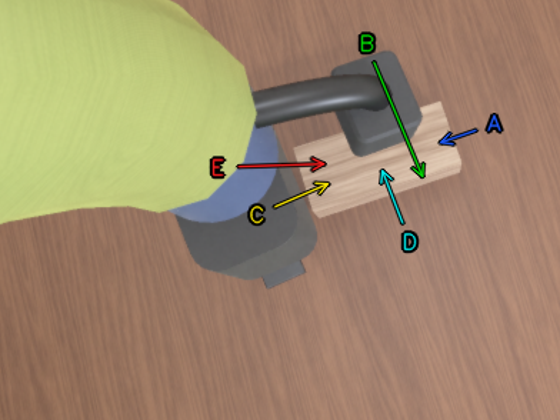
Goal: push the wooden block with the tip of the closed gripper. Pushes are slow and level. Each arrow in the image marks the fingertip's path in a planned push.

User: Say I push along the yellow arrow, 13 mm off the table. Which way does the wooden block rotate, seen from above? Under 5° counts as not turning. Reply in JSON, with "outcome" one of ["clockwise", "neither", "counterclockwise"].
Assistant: {"outcome": "neither"}
